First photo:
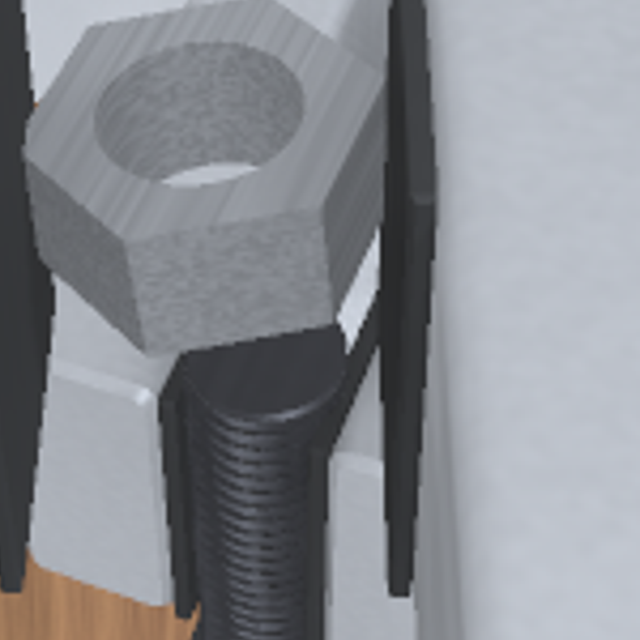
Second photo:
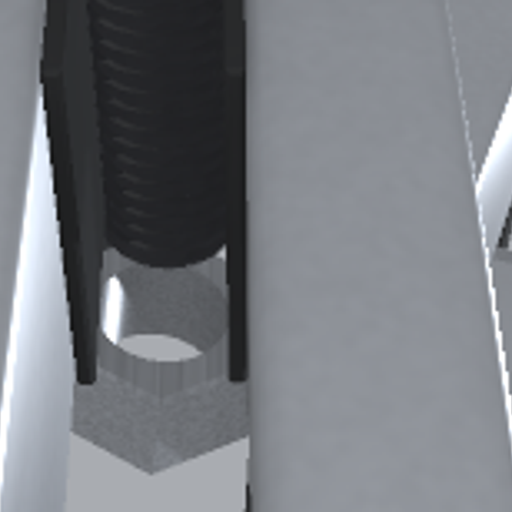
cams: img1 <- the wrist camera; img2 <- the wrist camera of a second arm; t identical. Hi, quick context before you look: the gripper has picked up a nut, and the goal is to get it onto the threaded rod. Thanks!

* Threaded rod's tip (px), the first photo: (265, 349)
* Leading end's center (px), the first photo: (218, 233)
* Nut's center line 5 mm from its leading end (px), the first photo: (204, 144)
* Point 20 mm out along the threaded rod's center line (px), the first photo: (261, 50)
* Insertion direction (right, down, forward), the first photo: [0.03, 0.61, 0.79]
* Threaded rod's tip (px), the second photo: (170, 218)
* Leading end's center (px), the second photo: (162, 310)
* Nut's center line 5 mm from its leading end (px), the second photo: (156, 363)
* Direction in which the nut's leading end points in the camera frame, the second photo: [0.10, -0.76, -0.65]
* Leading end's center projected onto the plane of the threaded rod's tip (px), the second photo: (155, 182)
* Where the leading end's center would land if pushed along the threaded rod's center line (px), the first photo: (224, 390)
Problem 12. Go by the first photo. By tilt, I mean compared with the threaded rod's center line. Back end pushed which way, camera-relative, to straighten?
Toward the camera.
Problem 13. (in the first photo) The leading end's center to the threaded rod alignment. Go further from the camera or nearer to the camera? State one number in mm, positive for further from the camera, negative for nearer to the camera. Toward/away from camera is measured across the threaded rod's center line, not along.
2.3
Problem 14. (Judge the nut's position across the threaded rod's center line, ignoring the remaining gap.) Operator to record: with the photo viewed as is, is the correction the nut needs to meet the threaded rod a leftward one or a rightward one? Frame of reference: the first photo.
Rightward
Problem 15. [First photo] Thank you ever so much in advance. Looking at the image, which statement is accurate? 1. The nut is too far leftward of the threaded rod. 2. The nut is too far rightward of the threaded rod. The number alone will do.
1
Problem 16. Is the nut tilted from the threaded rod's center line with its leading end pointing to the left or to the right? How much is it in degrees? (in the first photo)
Right, 5°
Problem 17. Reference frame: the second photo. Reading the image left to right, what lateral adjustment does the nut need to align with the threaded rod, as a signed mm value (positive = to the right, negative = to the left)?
+0.7 mm
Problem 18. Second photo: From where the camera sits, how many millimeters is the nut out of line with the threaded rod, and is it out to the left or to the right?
0.7 mm, to the left
